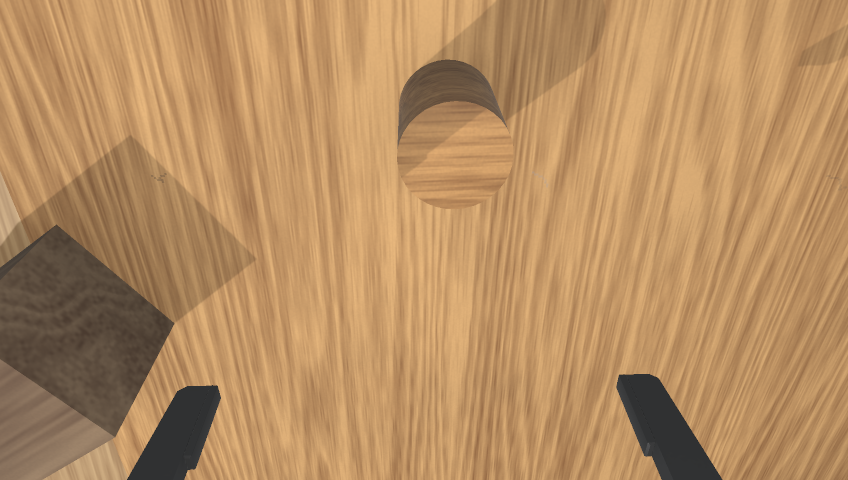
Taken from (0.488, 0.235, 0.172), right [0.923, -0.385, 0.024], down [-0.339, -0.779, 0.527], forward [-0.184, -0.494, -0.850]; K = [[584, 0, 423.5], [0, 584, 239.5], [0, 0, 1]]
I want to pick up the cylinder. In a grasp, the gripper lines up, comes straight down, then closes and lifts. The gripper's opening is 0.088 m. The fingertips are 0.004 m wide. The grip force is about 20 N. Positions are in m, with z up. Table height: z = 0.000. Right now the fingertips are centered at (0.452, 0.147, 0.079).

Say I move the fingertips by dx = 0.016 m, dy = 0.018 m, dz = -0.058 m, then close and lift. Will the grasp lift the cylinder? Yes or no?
No

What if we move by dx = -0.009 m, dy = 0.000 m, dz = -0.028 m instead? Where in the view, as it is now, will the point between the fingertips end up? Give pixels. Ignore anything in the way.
(387, 317)

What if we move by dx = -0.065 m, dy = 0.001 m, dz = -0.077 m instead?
(244, 276)
